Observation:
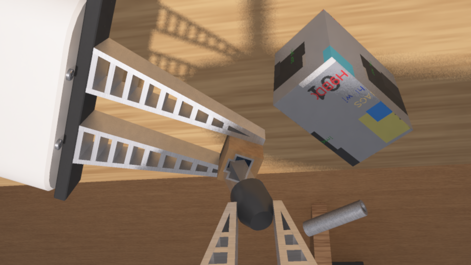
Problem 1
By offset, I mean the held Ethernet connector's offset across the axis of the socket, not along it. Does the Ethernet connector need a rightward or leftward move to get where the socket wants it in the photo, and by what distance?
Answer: Rightward, 1.7 mm

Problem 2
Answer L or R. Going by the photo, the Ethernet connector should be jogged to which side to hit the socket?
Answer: R

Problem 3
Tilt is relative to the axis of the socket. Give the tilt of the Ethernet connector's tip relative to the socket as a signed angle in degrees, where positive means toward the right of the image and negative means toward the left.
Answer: -19°

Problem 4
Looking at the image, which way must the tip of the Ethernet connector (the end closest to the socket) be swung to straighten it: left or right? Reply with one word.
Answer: right

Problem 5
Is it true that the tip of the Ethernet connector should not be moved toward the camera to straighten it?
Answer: Yes

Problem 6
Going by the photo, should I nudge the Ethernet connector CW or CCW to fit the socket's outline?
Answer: Nudge it 15° CW.

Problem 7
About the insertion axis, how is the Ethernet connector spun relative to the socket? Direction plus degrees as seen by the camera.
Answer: CCW 15°

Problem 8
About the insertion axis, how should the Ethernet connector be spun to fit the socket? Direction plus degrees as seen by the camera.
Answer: CW 15°
